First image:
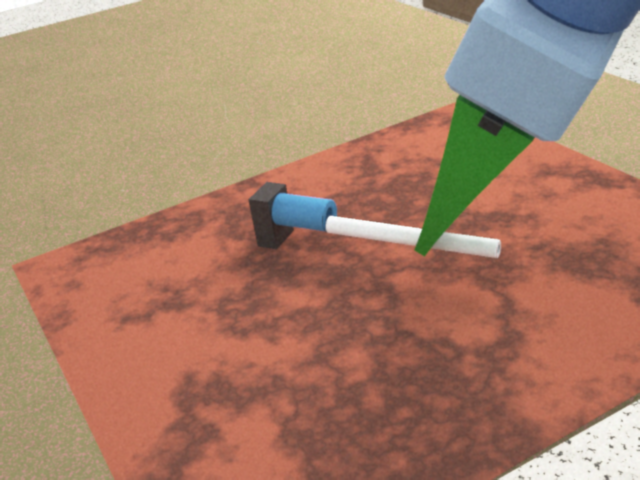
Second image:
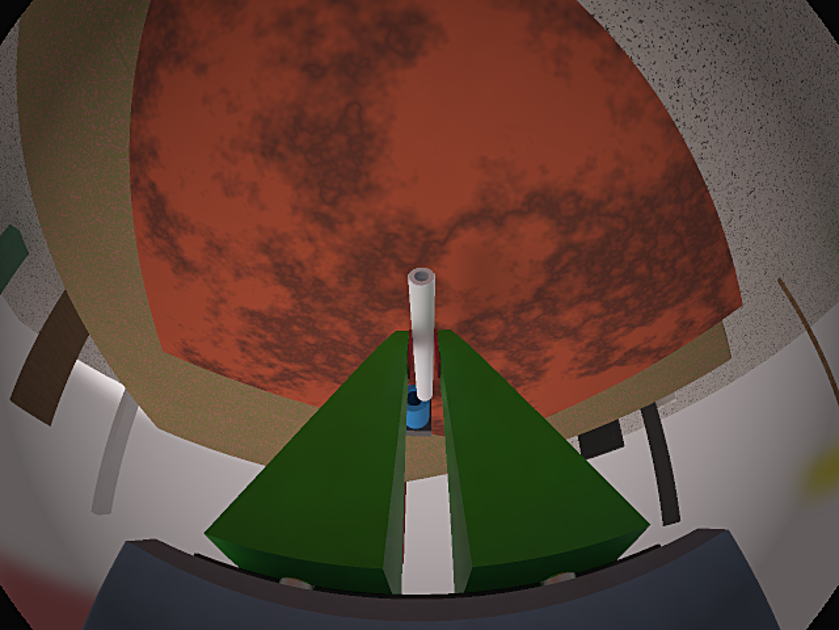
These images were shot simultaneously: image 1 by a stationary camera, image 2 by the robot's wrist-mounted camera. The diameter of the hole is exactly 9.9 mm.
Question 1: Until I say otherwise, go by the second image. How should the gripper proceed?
Shift the held part 6.7 mm left and 1.0 mm closer to the camera. Then guide it straight in.

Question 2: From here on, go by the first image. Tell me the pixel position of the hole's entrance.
[330, 216]

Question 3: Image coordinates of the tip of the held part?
[329, 224]

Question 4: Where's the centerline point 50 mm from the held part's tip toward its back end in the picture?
[411, 236]

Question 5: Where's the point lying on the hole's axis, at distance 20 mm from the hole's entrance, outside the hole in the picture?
[361, 220]

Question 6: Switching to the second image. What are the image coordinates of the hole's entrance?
[414, 397]

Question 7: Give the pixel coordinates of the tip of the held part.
[424, 393]

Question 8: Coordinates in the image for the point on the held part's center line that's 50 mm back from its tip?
[423, 350]

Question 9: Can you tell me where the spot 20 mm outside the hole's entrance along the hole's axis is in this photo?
[412, 383]

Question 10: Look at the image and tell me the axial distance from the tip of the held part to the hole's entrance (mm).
2.8 mm

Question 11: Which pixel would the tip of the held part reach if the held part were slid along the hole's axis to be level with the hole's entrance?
[424, 395]

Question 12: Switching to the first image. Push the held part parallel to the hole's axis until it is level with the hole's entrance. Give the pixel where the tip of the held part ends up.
[325, 223]
